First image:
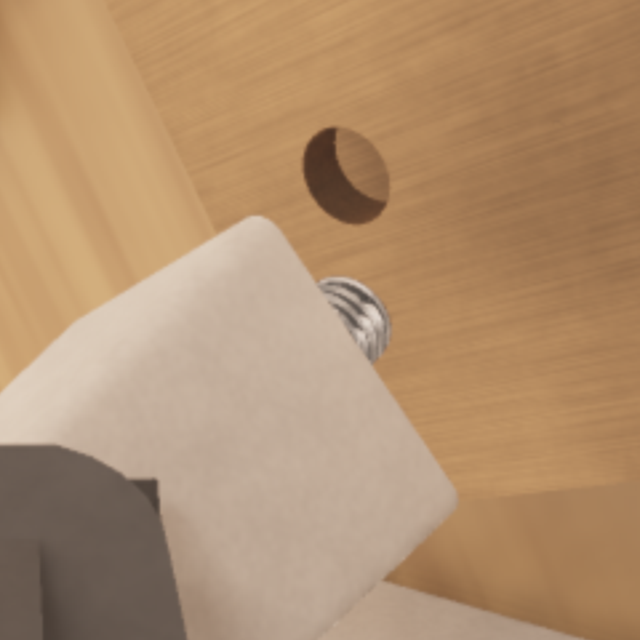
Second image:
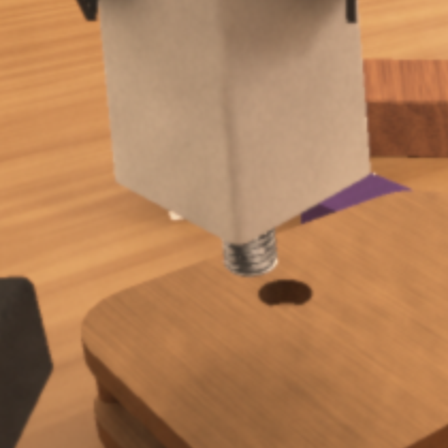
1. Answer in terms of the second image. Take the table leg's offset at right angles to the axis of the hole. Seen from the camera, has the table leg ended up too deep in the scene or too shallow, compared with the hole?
Too shallow
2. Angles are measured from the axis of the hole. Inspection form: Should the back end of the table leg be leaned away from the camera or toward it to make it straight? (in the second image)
The back end should be leaned 4° away from the camera.
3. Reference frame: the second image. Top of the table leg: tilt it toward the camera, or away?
Away
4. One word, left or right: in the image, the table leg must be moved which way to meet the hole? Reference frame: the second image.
right
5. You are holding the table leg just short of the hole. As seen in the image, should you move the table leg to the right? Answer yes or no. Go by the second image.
Yes
